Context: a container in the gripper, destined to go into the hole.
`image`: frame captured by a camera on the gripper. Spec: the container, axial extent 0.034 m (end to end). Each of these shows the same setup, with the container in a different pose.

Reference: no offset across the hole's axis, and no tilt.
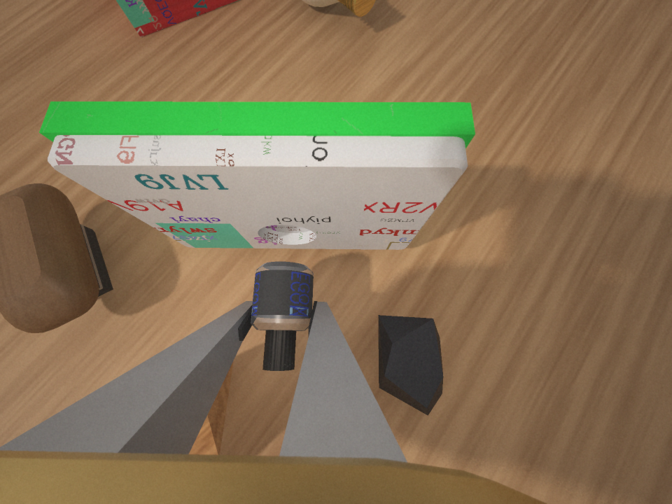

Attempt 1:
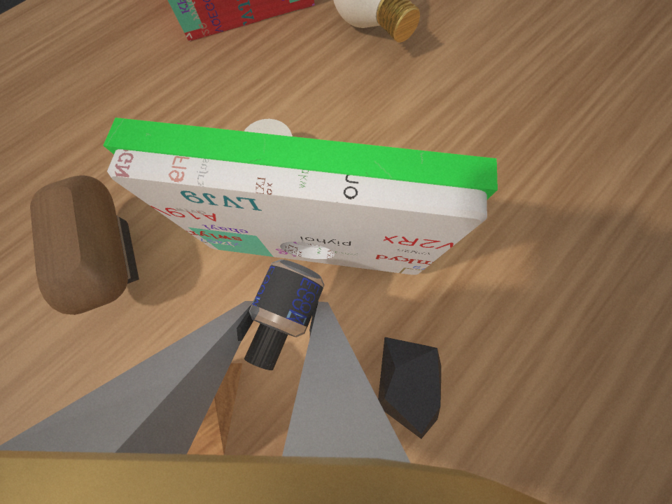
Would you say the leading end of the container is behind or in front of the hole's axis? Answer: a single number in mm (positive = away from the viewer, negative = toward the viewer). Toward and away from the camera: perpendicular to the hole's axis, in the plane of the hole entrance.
-6.8
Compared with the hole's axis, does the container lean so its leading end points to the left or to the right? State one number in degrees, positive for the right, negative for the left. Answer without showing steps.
14
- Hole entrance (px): [307, 251]
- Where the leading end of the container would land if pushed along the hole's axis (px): [304, 245]

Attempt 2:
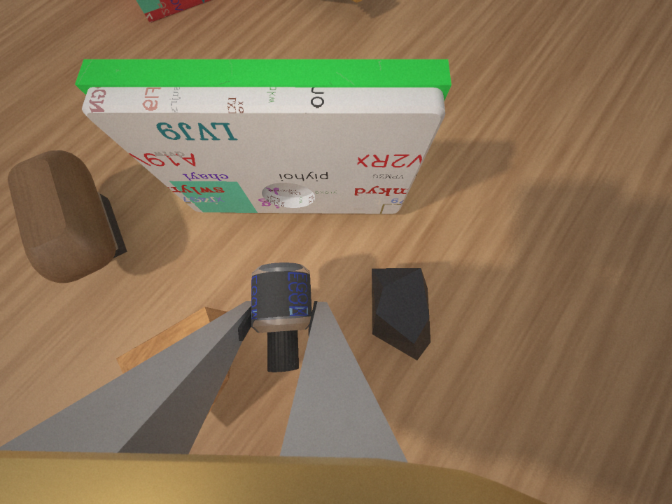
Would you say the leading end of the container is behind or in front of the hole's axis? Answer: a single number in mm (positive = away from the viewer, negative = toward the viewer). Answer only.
-5.0
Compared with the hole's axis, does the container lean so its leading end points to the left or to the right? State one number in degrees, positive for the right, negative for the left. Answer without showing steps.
-5
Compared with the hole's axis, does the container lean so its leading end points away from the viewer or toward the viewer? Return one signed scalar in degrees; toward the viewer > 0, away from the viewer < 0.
1
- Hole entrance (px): [288, 196]
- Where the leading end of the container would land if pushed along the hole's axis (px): [286, 190]

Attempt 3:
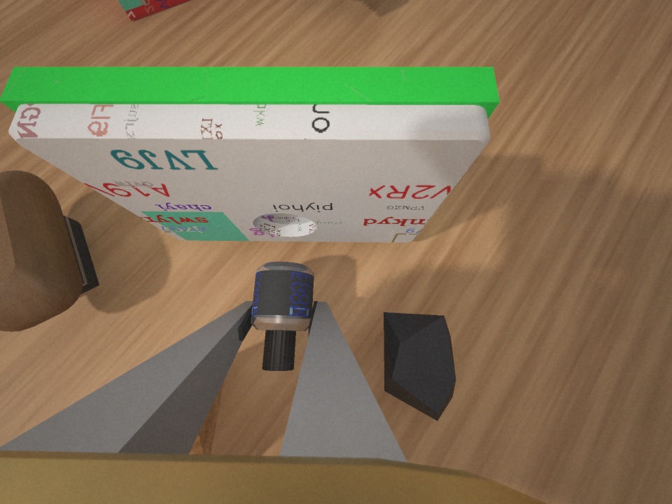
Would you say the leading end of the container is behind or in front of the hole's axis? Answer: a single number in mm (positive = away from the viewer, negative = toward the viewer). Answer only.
8.3
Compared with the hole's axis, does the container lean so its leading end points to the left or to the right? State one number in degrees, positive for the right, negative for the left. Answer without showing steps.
1
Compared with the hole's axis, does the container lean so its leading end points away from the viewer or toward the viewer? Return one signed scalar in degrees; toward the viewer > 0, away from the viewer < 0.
0
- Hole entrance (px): [285, 226]
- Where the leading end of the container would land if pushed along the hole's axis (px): [288, 234]
